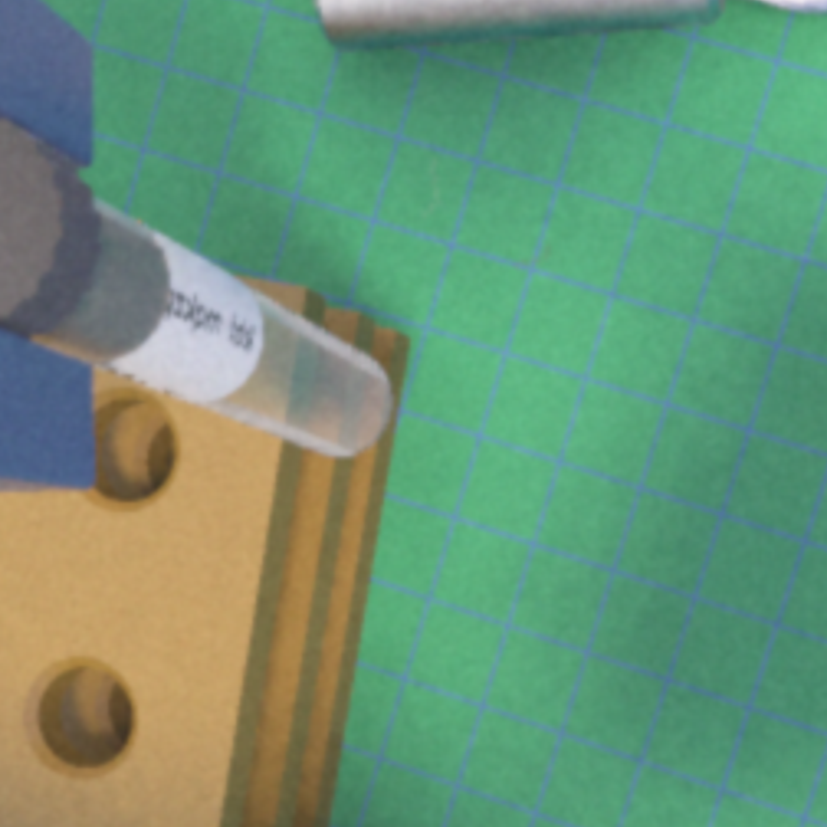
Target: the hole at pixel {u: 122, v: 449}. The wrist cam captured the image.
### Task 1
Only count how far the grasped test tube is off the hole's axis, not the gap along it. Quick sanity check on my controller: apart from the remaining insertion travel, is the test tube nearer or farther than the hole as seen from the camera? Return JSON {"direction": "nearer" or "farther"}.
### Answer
{"direction": "nearer"}

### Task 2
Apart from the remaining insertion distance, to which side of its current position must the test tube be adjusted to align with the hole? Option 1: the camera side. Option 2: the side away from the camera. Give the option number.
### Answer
2

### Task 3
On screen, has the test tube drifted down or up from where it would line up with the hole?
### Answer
Up

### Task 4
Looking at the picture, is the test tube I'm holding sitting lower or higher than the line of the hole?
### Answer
higher

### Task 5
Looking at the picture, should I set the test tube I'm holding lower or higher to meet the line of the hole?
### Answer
lower

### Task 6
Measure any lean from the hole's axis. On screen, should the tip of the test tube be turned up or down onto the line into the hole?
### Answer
up
